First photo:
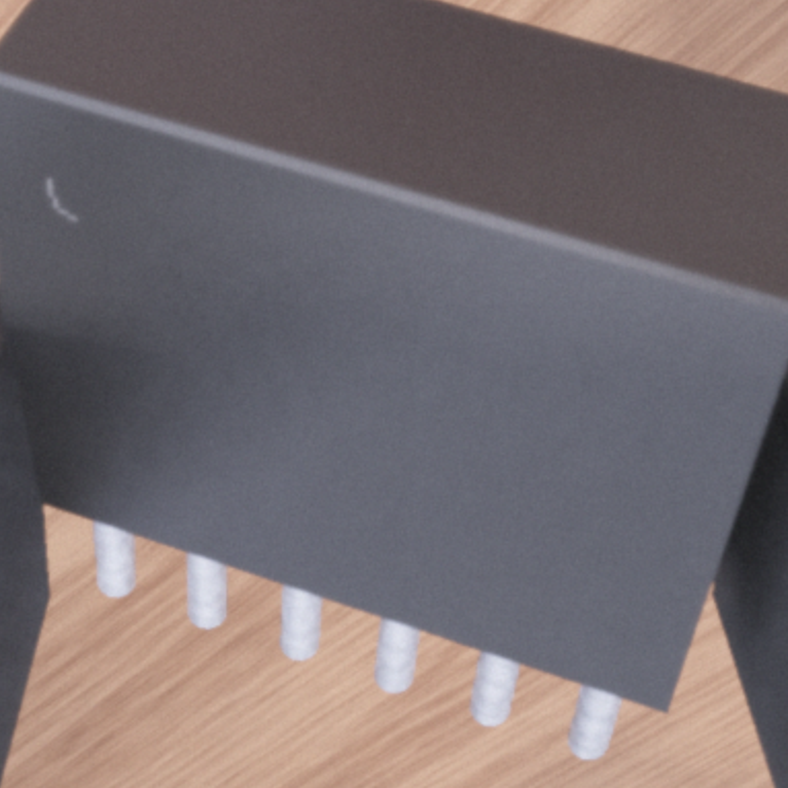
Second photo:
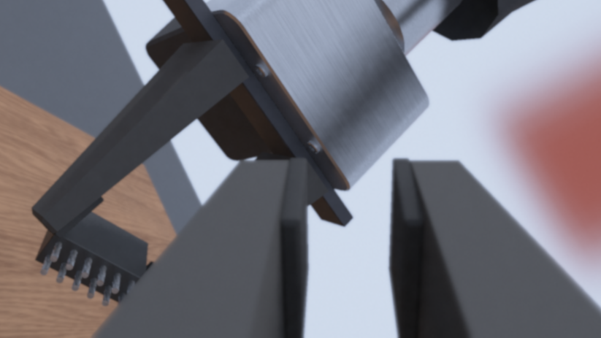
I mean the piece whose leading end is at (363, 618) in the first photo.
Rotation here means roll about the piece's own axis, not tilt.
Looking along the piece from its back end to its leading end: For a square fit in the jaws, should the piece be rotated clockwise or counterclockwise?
Counterclockwise
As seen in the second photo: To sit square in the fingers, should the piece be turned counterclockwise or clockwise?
Clockwise
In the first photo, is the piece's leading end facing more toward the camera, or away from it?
Away
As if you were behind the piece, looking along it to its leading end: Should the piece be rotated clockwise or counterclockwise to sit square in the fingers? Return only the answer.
Counterclockwise
